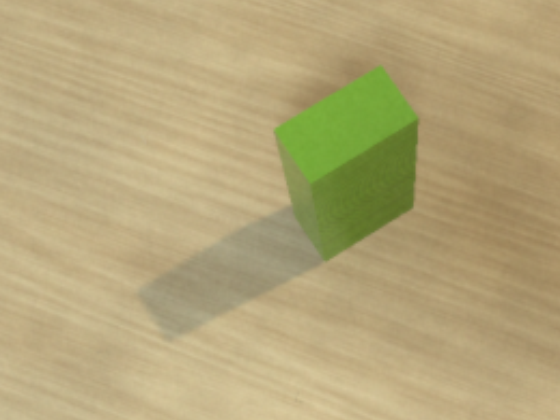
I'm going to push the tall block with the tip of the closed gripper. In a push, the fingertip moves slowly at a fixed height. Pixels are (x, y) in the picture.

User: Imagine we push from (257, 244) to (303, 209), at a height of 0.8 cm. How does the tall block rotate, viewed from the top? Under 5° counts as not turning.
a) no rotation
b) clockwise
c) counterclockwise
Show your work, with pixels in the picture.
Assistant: In the picture, it goes mostly right.
The center of mass is at (350, 172). Projected to the push's height, it's at (353, 206).
The push's line passes above the center of mass.
Pushing right, above the center of mass, turns it clockwise.
Answer: b
